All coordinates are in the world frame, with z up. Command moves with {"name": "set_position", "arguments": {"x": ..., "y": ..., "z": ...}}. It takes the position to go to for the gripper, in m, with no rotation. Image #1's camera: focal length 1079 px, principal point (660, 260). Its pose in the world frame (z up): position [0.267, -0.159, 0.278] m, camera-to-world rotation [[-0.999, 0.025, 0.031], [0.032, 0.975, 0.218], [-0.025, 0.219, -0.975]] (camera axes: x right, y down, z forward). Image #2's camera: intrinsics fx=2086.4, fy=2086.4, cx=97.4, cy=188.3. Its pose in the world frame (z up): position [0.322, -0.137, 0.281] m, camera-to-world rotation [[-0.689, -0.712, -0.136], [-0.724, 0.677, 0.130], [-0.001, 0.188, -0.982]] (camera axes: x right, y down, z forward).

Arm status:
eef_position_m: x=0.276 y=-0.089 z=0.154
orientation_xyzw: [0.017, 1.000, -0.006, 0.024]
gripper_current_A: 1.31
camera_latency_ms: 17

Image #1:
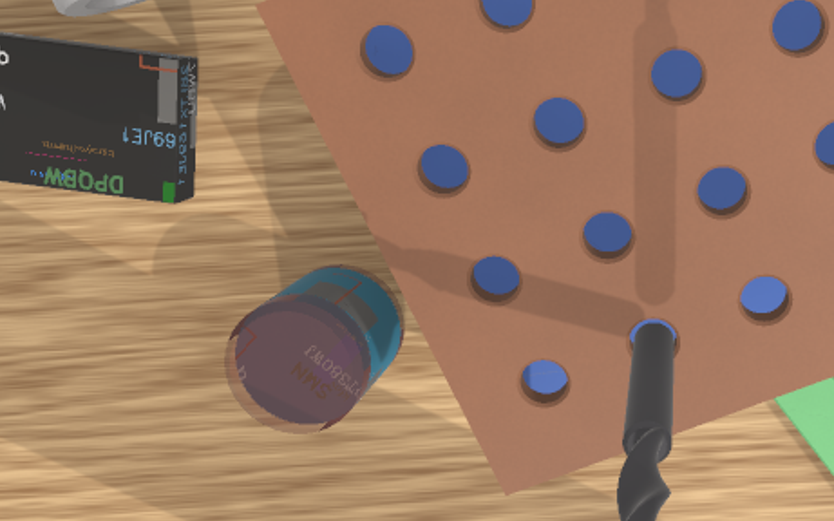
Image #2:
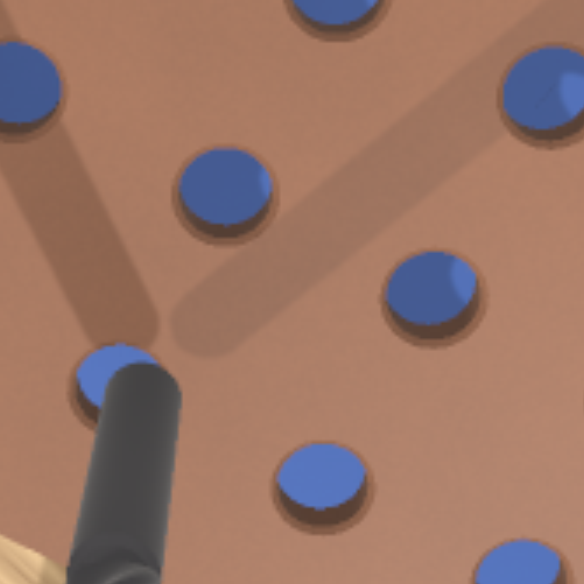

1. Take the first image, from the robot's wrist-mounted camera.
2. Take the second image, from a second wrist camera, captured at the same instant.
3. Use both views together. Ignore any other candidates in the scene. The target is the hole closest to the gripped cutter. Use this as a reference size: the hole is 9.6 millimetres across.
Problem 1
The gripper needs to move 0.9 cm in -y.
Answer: {"name": "set_position", "arguments": {"x": 0.276, "y": -0.098, "z": 0.154}}

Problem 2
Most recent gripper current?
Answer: 1.31 A
